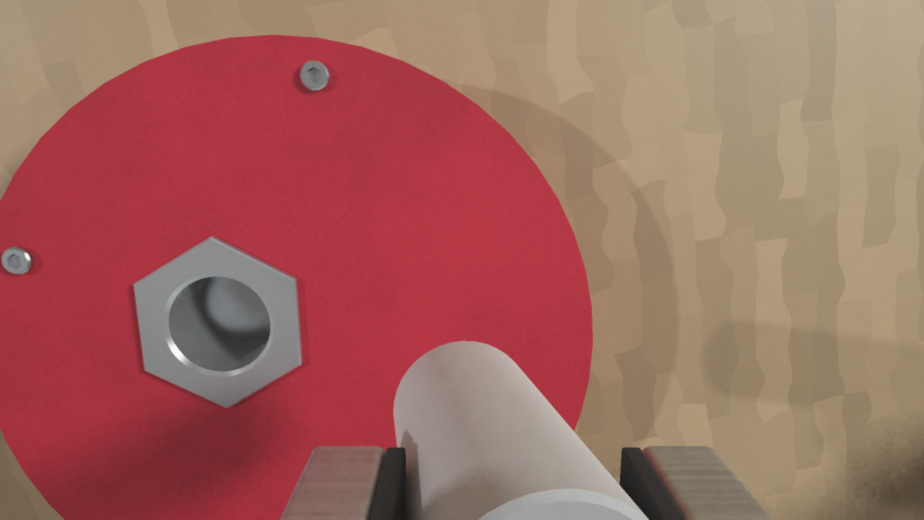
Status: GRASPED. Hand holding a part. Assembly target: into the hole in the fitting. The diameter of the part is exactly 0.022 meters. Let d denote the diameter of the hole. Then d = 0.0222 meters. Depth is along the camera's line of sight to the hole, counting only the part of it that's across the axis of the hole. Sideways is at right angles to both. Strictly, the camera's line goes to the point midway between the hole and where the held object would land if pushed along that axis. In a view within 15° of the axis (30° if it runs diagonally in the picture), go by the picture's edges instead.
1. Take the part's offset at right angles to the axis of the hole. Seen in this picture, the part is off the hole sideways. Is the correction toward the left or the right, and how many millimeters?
Toward the left, 47.0 mm
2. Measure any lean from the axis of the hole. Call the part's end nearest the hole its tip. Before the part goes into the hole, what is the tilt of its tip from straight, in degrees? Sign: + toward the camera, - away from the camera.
-6°
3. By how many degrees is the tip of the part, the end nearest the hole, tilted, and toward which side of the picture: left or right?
2° to the left
